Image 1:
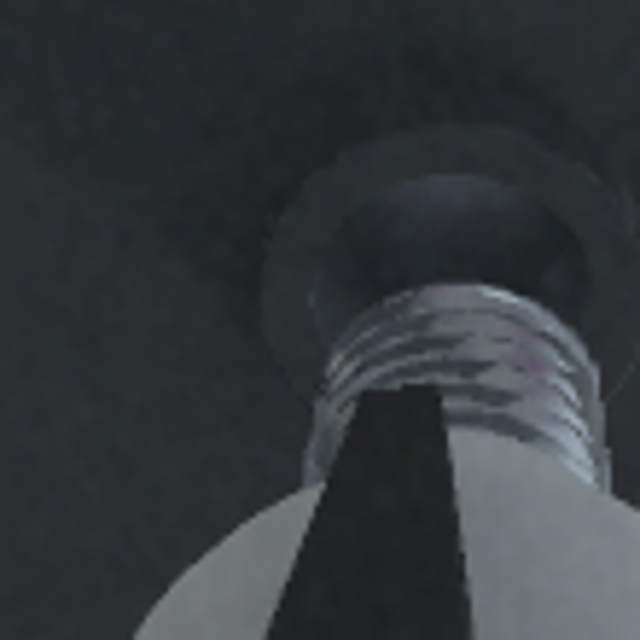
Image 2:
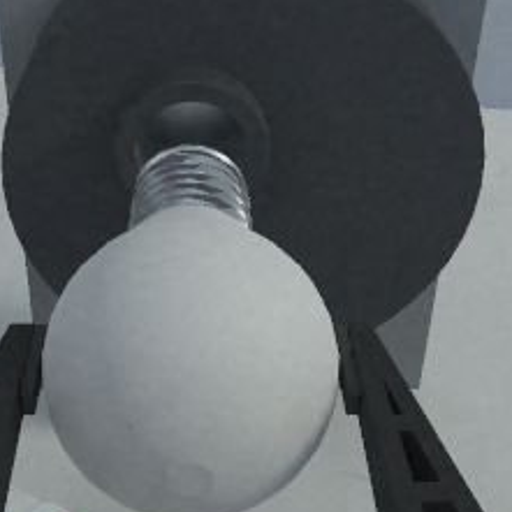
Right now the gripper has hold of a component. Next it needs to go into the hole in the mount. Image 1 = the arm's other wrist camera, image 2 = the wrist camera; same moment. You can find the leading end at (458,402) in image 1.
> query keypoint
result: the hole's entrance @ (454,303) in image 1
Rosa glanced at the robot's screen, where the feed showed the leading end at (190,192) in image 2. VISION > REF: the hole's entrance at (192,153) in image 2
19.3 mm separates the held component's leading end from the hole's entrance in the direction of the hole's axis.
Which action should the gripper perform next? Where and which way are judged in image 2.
Shift the component 1 mm away from the viewer. Then guide it straight in.
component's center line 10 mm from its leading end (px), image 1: (457,462)
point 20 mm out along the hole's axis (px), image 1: (452,410)
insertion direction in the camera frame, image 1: [0.00, -0.50, 0.87]
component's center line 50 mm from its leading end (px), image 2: (190,339)
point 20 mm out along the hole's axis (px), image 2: (192,196)
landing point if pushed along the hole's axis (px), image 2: (190,150)
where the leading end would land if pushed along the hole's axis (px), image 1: (460,299)
